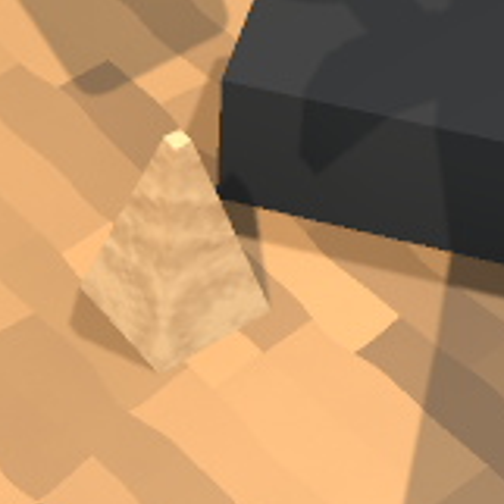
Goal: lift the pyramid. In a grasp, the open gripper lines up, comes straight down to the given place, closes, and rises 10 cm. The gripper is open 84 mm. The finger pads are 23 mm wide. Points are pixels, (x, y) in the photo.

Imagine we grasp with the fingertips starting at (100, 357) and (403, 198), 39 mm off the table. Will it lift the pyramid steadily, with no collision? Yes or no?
No
